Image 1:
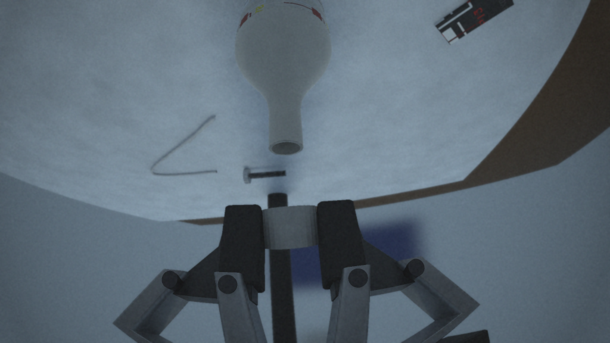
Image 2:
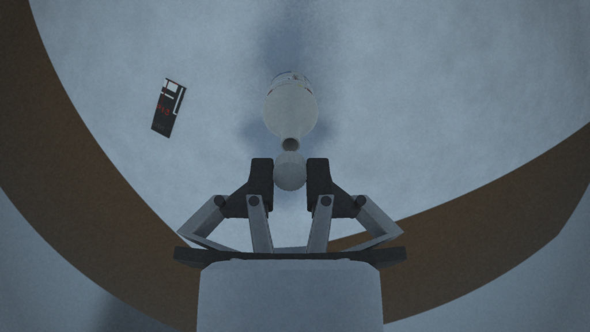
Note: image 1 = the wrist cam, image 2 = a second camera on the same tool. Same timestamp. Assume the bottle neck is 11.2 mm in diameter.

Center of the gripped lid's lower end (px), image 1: (288, 208)
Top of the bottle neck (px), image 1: (286, 148)
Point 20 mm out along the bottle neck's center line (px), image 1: (288, 210)
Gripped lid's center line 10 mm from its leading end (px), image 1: (291, 242)
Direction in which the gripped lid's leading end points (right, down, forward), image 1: [-0.09, -0.96, 0.25]
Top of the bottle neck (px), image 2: (290, 145)
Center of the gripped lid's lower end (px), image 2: (290, 165)
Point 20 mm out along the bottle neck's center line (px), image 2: (290, 166)
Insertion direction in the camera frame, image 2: [0.00, -0.58, 0.82]
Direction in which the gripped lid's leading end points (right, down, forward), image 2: [0.03, -0.48, 0.87]
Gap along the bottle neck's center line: 19.3 mm
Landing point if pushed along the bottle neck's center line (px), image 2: (290, 145)
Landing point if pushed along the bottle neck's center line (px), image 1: (286, 148)

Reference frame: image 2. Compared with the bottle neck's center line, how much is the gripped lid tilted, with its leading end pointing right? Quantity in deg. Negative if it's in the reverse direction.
2

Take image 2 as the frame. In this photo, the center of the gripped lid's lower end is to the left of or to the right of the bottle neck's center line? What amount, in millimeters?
Left, 0.1 mm

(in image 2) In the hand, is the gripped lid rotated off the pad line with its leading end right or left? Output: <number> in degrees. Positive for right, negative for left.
2

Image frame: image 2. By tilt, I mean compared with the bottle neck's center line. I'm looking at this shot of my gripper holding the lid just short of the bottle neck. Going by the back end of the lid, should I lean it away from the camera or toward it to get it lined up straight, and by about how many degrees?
Away from the camera, 6°

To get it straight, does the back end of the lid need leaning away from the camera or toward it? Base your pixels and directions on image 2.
Away from the camera
